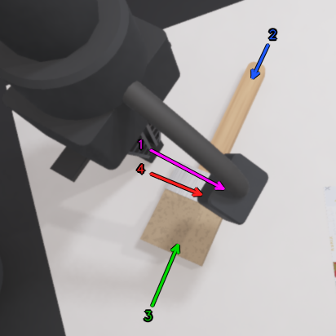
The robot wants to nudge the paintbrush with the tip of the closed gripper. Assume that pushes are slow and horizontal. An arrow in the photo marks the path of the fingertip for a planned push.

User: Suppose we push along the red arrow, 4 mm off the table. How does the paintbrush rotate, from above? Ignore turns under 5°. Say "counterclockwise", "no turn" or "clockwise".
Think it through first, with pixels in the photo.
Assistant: The push goes from [151, 173] to [200, 194].
In the photo, it goes mostly right.
The center of mass is at [208, 173].
The push's line passes below the center of mass.
Pushing right, below the center of mass, turns it counterclockwise.
Answer: counterclockwise
